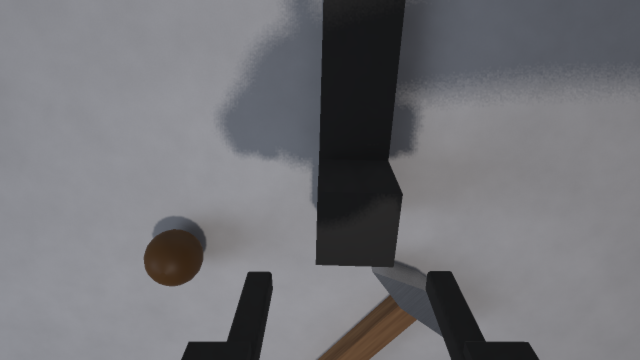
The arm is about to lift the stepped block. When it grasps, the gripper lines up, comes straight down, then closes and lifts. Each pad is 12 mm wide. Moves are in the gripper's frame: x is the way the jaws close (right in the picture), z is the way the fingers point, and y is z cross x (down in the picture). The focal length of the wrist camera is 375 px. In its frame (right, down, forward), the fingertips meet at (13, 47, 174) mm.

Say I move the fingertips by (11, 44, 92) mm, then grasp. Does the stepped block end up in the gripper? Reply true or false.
false

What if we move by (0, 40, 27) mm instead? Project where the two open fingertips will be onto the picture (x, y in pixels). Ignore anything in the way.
(283, 305) and (407, 305)

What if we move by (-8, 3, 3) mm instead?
(257, 282) and (406, 281)
